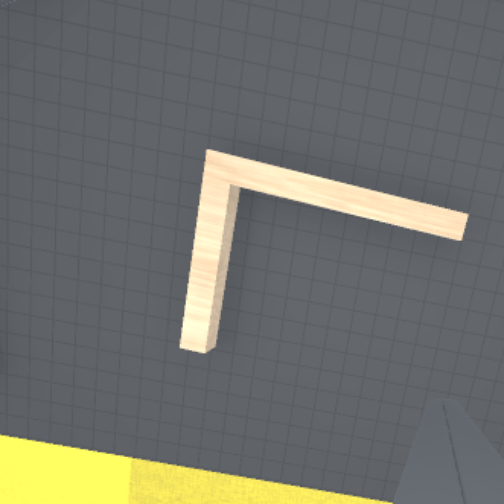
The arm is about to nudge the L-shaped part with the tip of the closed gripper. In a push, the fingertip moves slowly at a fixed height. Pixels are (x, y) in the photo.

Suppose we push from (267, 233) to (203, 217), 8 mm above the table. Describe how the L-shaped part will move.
It slides along with almost no turn.
